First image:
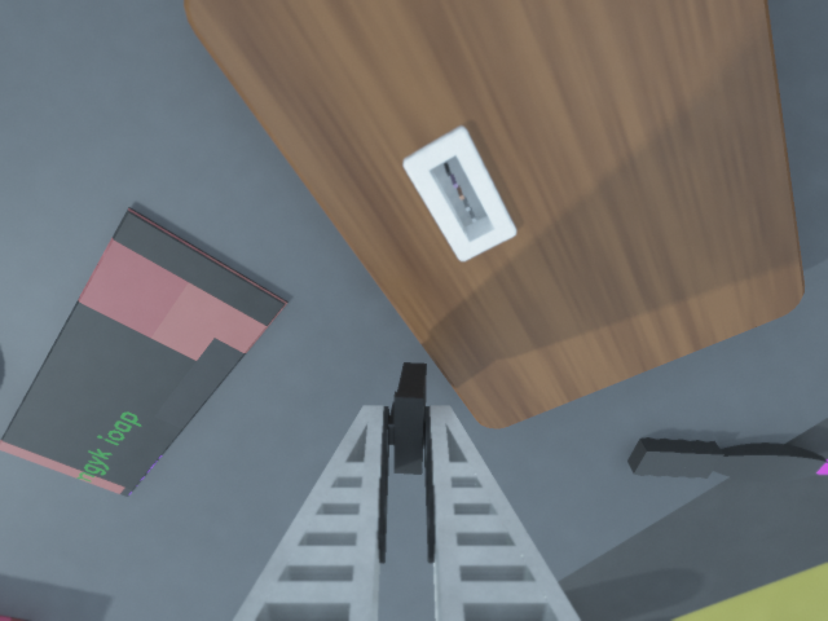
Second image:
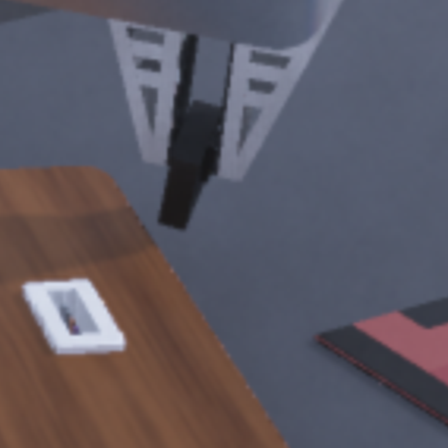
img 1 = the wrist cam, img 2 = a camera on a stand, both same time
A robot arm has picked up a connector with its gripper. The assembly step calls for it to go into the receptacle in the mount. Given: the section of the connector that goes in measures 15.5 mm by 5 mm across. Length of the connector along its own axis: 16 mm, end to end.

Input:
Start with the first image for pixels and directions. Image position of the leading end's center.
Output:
[414, 393]
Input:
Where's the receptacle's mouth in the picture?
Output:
[463, 201]
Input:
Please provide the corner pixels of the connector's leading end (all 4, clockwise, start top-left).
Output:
[403, 361], [426, 362], [425, 424], [403, 423]
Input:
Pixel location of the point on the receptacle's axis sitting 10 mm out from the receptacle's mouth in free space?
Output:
[471, 225]
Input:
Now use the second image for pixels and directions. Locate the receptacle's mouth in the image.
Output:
[73, 311]
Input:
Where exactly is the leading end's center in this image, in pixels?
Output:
[182, 201]
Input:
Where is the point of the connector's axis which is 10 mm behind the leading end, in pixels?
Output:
[190, 159]
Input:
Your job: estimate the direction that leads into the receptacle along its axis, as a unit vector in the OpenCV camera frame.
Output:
[-0.04, 0.90, 0.43]
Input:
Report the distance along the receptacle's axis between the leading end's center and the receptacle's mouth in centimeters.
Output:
0.23 cm
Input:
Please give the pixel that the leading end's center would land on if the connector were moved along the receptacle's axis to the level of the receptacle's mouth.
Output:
[181, 213]
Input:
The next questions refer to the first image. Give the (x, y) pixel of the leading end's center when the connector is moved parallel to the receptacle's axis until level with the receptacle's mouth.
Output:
[414, 386]
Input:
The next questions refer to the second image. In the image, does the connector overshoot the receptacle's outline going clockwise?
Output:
Yes.
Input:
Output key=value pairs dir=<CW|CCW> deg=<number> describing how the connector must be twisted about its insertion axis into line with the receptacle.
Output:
dir=CCW deg=30
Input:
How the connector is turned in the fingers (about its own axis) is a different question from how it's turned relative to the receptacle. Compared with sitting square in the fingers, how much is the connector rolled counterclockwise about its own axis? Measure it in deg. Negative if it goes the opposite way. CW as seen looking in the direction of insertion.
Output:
0
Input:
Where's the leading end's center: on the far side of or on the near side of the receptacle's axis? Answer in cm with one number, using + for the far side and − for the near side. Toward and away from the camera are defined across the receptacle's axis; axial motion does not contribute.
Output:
4.13
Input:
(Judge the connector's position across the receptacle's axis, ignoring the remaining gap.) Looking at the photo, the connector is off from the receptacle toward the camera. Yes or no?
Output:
No
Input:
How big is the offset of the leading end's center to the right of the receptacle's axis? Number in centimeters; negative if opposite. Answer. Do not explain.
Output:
1.67
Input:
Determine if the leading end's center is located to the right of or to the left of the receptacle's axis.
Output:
right
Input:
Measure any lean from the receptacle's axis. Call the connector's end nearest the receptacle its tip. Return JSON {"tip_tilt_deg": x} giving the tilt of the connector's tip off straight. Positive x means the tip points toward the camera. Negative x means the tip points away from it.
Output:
{"tip_tilt_deg": -16}
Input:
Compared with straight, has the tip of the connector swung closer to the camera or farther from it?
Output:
farther
